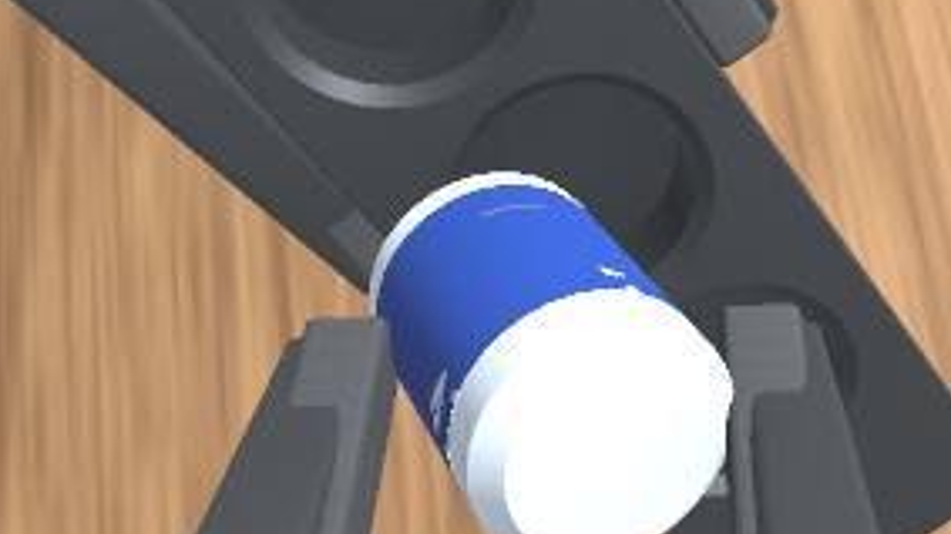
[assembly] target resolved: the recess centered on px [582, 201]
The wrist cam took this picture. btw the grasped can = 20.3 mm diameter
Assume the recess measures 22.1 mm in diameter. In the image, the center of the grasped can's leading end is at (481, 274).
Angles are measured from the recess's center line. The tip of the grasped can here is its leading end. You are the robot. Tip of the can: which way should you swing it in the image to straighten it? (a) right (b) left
a
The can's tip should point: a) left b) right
b
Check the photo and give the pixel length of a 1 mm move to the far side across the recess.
9.7
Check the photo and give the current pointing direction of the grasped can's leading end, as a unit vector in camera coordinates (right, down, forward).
[-0.45, -0.40, 0.80]
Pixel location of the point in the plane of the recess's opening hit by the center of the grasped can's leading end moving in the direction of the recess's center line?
(471, 224)
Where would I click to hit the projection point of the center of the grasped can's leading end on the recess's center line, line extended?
(599, 249)
